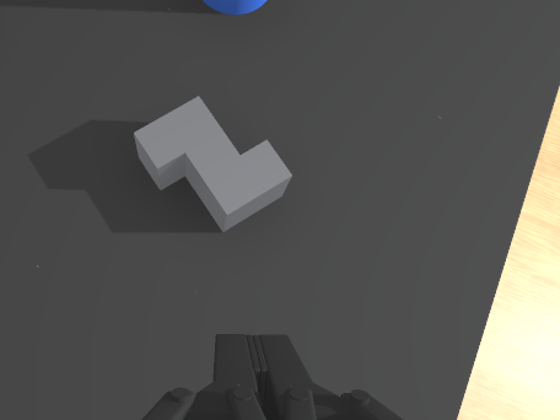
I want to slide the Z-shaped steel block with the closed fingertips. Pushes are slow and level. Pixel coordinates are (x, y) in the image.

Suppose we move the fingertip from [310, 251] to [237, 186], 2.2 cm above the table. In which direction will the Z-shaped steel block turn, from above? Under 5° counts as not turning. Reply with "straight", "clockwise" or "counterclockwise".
straight
